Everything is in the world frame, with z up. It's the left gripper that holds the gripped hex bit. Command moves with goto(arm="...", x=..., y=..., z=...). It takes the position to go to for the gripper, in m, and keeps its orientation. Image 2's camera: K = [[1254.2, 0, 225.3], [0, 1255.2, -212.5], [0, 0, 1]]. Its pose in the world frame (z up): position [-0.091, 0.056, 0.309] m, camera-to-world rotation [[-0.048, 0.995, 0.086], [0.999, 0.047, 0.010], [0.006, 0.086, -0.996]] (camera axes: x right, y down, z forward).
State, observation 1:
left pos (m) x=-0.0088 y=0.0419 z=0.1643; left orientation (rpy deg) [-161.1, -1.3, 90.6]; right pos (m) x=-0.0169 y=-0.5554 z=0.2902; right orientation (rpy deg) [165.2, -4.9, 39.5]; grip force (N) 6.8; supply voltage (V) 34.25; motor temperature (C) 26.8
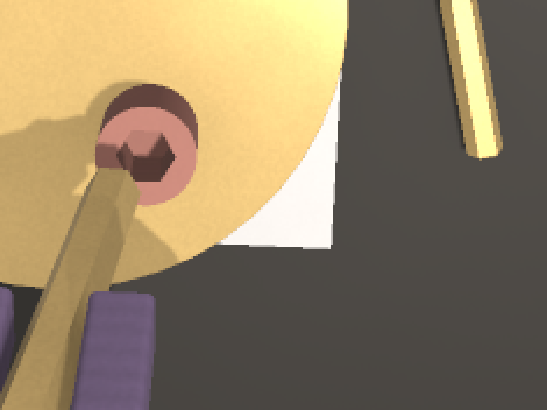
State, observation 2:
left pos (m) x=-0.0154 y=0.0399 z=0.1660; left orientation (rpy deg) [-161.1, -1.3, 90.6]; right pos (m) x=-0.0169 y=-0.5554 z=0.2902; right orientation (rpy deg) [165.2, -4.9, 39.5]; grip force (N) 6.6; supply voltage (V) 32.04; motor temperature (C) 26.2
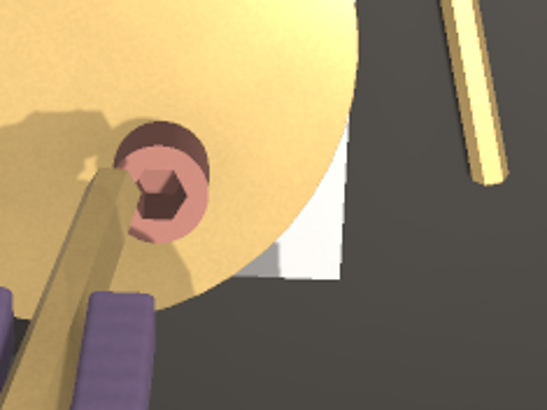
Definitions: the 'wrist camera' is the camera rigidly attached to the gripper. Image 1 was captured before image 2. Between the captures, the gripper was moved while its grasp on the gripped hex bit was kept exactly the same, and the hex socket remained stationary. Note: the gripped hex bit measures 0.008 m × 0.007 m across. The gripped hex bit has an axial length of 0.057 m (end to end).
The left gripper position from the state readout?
x=-0.0154 y=0.0399 z=0.1660
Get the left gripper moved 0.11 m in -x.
goto(arm="left", x=-0.1254, y=0.0399, z=0.1660)
